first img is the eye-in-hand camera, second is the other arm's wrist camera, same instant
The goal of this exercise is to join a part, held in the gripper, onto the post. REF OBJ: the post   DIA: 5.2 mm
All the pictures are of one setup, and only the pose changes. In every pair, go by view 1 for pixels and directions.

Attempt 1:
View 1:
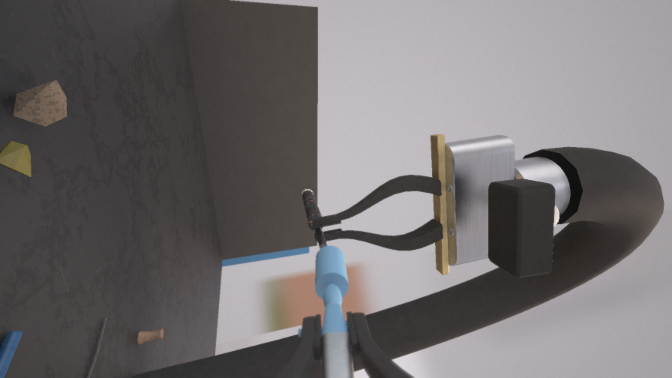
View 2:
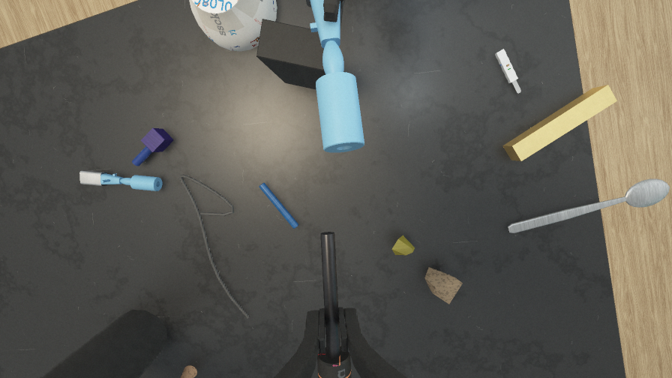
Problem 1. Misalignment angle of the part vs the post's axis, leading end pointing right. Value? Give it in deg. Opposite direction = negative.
+7
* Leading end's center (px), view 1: (329, 258)
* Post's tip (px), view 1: (323, 247)
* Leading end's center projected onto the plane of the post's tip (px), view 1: (322, 236)
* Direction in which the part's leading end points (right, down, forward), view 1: [-0.06, -0.30, 0.95]

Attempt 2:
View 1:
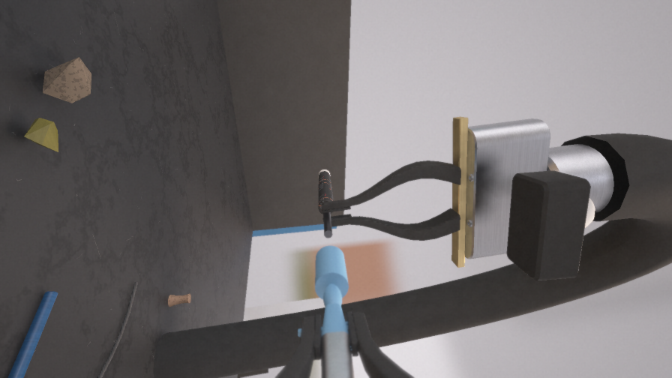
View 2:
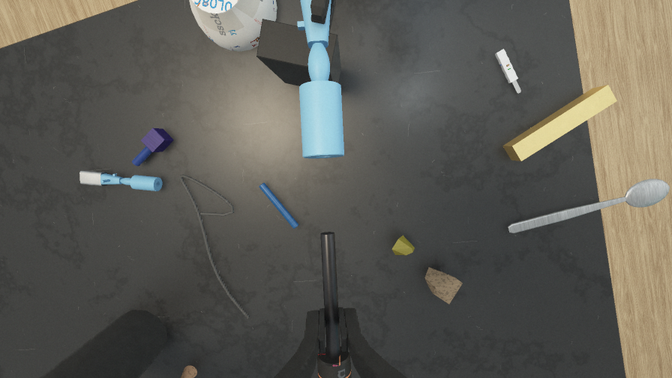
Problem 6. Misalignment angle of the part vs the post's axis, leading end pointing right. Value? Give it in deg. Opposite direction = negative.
0
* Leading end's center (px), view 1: (329, 258)
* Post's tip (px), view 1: (328, 234)
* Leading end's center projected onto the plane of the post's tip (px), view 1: (328, 234)
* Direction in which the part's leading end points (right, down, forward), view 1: [-0.06, -0.30, 0.95]

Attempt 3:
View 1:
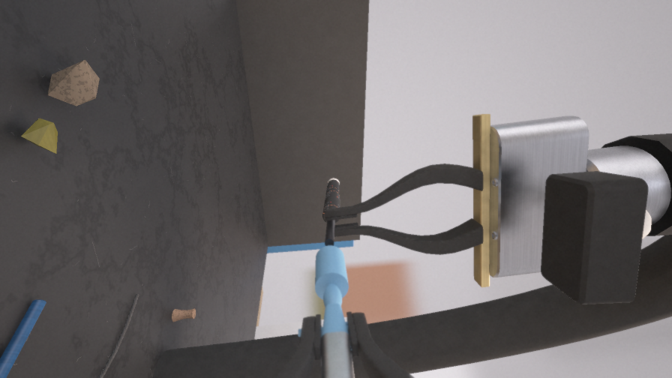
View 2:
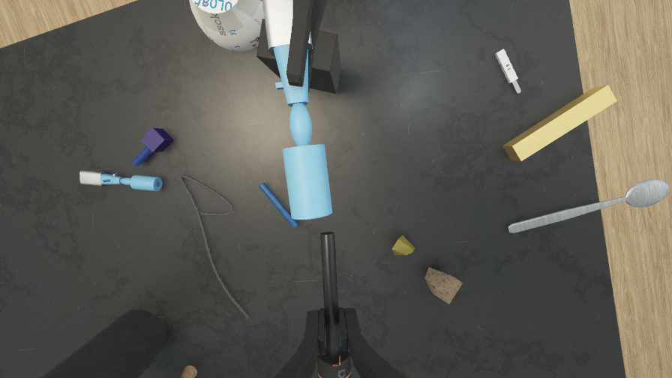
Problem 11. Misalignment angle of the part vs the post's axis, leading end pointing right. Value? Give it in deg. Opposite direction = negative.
-4
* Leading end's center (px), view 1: (329, 258)
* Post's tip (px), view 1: (329, 243)
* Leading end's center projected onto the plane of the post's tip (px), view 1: (330, 252)
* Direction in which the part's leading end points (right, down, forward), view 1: [-0.06, -0.30, 0.95]

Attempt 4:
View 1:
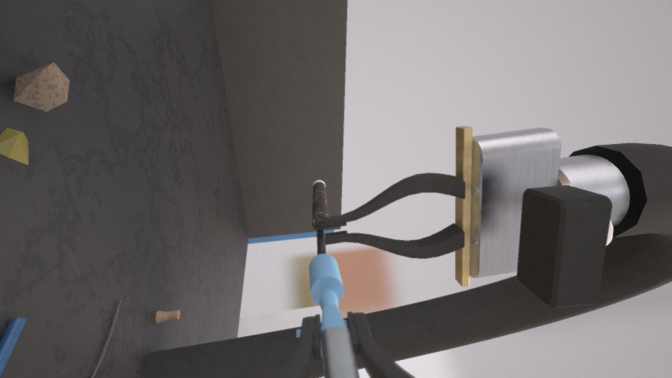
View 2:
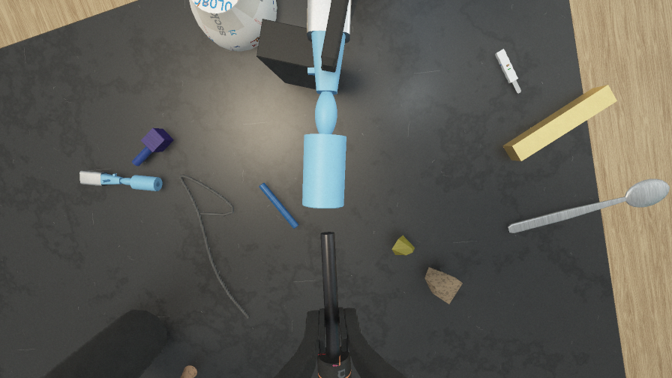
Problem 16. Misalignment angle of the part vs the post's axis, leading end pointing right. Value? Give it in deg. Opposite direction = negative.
-3
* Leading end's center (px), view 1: (323, 266)
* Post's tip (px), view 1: (321, 255)
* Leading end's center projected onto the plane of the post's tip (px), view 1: (322, 257)
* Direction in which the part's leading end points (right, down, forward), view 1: [-0.11, -0.19, 0.97]

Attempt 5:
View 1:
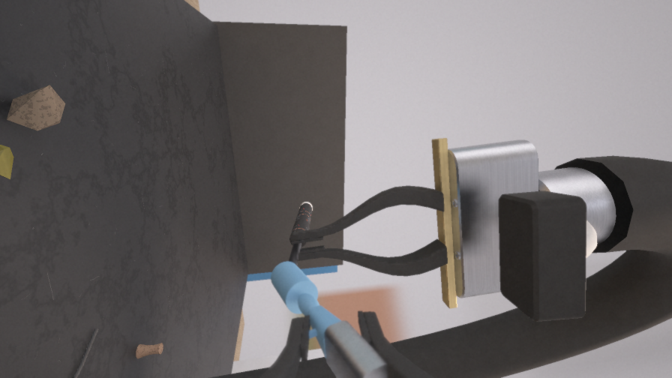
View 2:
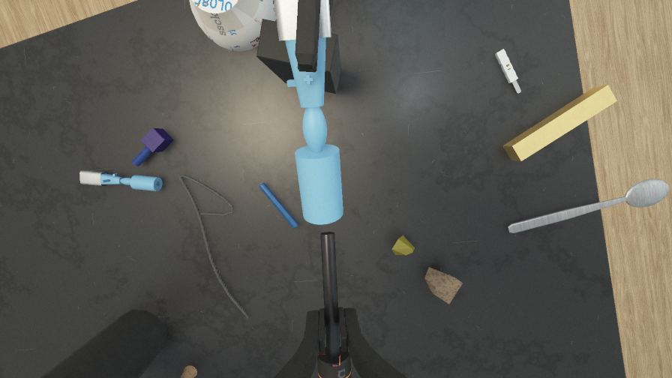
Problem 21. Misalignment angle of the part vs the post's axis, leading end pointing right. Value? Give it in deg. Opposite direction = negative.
-23
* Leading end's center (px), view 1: (285, 275)
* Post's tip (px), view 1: (291, 266)
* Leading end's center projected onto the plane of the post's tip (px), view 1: (286, 269)
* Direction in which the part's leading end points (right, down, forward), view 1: [-0.46, -0.13, 0.88]

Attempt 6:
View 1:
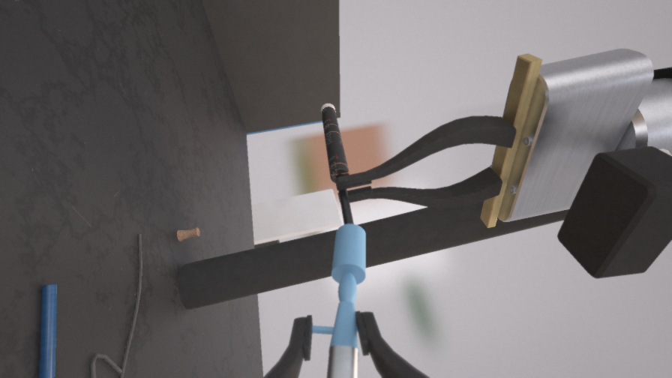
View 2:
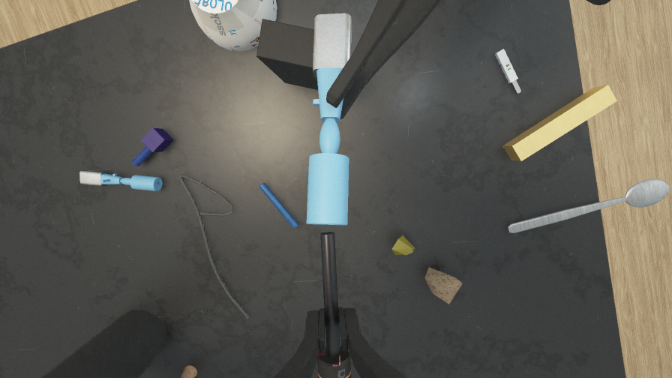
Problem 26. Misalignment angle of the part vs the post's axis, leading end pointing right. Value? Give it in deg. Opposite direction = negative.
+10
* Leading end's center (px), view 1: (350, 234)
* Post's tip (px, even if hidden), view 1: (349, 229)
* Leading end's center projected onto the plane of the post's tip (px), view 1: (349, 229)
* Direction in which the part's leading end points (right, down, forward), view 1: [0.08, -0.59, 0.80]
